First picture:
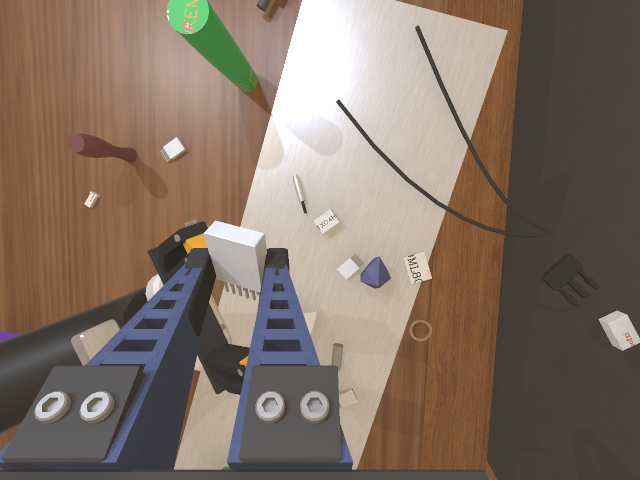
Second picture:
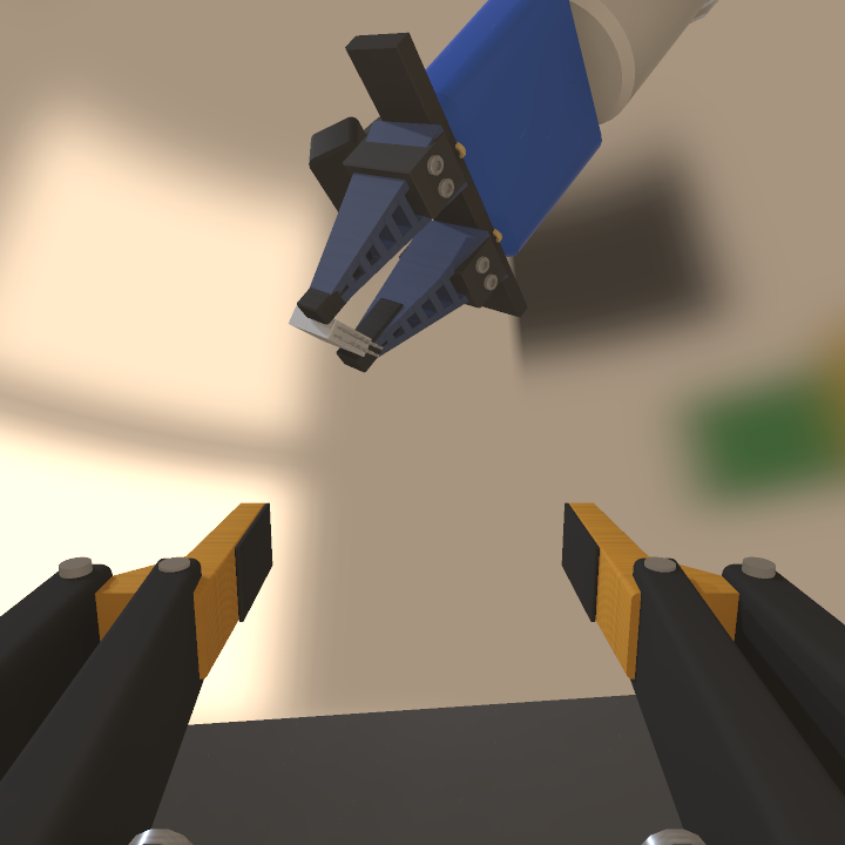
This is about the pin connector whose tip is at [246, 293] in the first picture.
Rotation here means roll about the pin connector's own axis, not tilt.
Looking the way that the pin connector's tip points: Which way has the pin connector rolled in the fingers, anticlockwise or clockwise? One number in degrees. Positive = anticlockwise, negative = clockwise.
-20

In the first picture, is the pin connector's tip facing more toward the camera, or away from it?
away

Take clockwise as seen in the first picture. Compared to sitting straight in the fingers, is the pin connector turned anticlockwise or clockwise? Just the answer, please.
clockwise

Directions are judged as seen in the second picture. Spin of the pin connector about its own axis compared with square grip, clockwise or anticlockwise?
anticlockwise
